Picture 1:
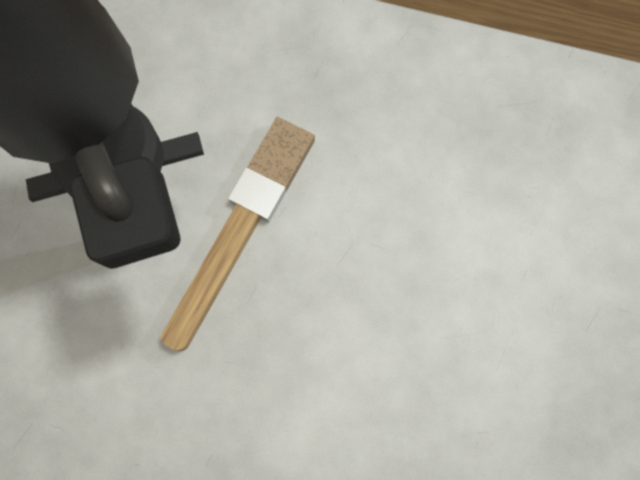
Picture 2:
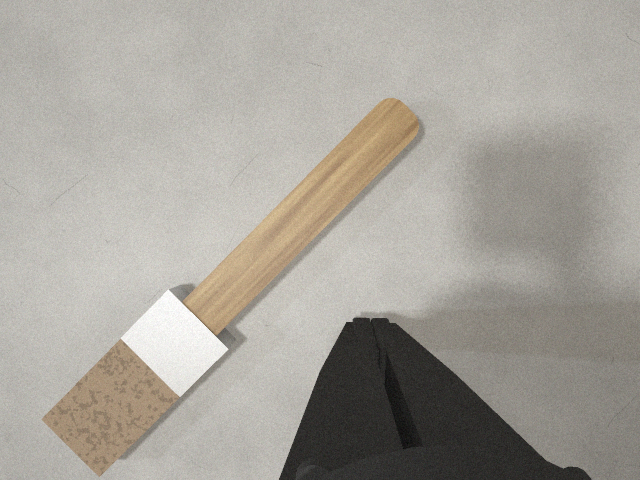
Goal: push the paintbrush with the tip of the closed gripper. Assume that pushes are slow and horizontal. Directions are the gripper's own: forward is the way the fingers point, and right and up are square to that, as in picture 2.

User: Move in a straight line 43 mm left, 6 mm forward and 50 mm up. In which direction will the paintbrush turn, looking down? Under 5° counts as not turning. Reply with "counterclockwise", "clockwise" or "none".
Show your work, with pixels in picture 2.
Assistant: The push goes from [370, 336] to [259, 202].
In picture 2, it goes mostly up.
The center of mass is at [217, 301].
The push's line passes right of the center of mass.
Pushing up, right of the center of mass, turns it counterclockwise.
Answer: counterclockwise

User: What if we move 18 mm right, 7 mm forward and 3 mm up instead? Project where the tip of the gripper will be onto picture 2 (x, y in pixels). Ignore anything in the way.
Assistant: [414, 322]

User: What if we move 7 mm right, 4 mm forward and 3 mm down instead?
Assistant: [388, 340]
